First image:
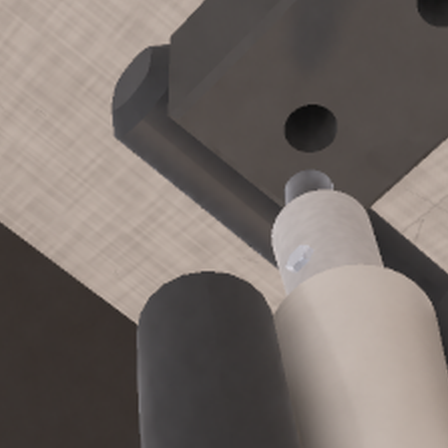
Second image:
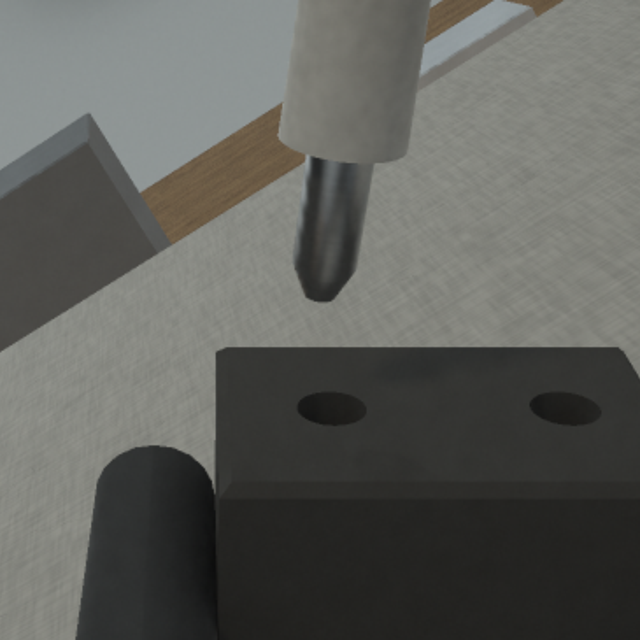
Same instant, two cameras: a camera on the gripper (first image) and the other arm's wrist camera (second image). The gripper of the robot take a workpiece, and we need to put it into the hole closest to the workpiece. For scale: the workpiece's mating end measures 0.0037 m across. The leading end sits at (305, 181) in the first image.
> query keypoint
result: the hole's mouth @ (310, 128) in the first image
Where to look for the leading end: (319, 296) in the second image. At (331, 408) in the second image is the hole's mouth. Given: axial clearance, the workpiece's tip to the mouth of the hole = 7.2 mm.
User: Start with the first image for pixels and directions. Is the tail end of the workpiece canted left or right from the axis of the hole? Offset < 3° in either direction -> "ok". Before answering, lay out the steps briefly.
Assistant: Leading end at (305, 181)
30 mm back along its center line: (370, 402)
If it were straight, that would be at (338, 432)
The difference has a component of 35.2 px right
At about 17.55 px/mm, that's 35.2 / 17.55 = 2.0 mm
Its tail end leans asin(2.0 / 30) = 4° that way, so its leading end points left
=> Right
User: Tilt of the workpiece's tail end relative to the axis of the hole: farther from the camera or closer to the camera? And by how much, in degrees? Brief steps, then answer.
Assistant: Leading end at (305, 181)
30 mm back along its center line: (370, 402)
If it were straight, that would be at (338, 432)
The difference has a component of 23.5 px closer to the camera
At about 13.58 px/mm, that's 23.5 / 13.58 = 1.7 mm
Its tail end leans asin(1.7 / 30) = 3° that way, so its leading end points farther from the camera
=> Closer, 3°
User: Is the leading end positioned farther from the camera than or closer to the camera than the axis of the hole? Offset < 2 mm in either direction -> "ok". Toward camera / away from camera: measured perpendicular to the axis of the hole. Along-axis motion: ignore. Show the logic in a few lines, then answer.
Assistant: The first image: leading end at (305, 181), hole at (310, 128)
The second image: leading end at (319, 296), hole at (331, 408)
Let g be the gap along the axis, d the offset away from the first image's camera, and s the offset to the right in the first image
s ≈ -0.9 mm
In the first image it looks 3.8 mm out along the axis: 0.46 g + 0.89 d + 0.01 s = 3.8
In the second image it looks 6.3 mm out along the axis: 0.88 g - 0.41 d - 0.25 s = 6.3
Solving: g = 7.2 mm, d = 0.6 mm
=> ok
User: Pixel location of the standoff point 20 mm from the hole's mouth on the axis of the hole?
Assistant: (330, 264)
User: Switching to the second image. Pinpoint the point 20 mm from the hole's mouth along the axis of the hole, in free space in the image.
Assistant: (354, 63)
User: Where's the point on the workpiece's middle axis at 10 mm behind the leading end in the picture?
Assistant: (346, 119)
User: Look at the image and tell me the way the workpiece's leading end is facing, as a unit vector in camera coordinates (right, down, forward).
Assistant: [-0.09, 0.83, 0.56]
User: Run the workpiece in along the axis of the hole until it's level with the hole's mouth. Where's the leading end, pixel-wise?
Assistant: (313, 407)
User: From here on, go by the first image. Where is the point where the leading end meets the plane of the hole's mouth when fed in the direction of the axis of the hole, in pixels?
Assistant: (299, 137)
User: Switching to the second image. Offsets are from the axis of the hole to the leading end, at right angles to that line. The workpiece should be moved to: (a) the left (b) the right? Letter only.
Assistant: b
